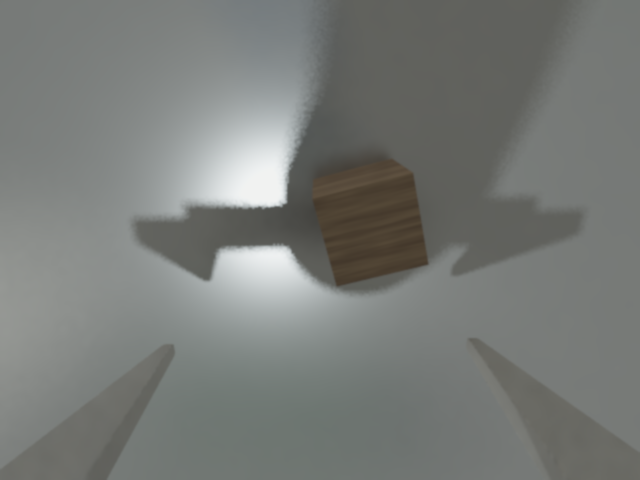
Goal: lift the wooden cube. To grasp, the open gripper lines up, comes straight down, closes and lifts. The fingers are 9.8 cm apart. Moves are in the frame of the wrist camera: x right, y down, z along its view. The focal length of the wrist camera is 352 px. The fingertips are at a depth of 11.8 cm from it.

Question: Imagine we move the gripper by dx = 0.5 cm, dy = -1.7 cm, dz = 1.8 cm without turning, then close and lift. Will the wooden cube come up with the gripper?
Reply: No.
